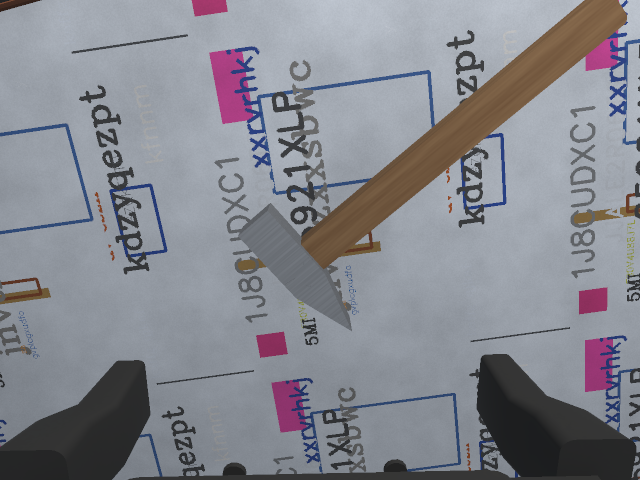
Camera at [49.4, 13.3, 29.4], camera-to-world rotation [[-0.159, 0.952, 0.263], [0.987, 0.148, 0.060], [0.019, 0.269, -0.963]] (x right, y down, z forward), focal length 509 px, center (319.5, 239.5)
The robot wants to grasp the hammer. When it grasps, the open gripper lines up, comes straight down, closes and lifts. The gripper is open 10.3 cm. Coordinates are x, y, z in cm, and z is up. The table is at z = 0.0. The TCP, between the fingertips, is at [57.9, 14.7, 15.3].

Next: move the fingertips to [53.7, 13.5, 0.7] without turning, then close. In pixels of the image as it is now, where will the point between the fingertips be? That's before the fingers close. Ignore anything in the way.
[302, 177]

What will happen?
A finger hits the hammer on the way in.
